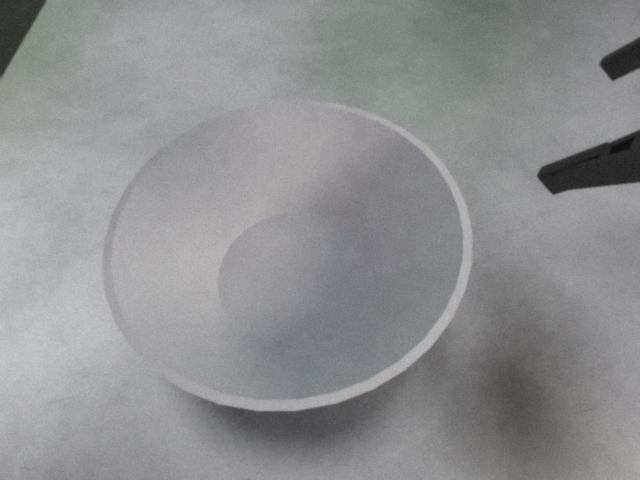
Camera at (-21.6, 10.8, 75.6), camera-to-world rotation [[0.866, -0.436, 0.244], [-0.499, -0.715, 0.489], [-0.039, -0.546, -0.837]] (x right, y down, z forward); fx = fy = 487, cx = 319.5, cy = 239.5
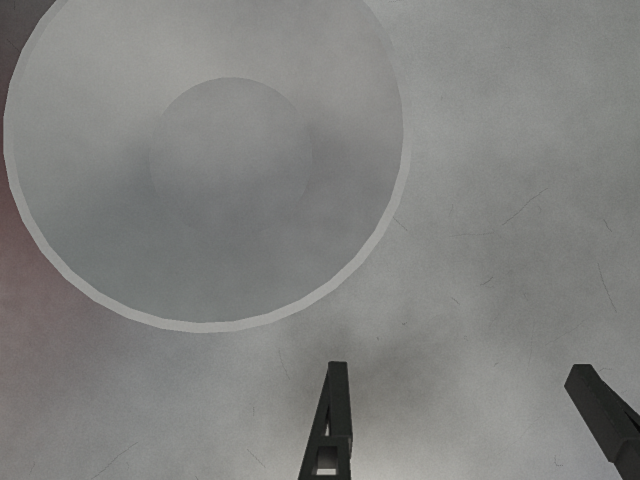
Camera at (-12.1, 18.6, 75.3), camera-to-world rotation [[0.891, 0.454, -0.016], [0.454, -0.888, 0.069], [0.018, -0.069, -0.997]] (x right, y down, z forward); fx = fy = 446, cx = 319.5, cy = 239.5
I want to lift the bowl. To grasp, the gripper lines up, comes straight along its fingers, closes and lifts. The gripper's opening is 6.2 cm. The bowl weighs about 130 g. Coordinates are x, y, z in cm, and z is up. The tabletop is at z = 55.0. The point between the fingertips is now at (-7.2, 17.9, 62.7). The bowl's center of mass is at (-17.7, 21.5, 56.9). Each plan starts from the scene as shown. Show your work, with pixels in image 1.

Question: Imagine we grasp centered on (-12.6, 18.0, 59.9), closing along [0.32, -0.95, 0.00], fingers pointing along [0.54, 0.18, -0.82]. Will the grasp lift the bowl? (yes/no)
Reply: Open fingertips: (380, 187) and (516, 273)
Their height above the table: 4.9 cm
Way in: clear.
Between the pads: nothing. They close 0.3 cm short of it.
Answer: no

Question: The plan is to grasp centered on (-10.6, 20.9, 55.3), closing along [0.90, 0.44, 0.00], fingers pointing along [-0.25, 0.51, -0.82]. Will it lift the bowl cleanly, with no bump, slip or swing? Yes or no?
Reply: Open fingertips: (395, 264) and (452, 180)
Their height above the table: 0.3 cm
Way in: a finger hits the bowl at (470, 256).
Answer: No
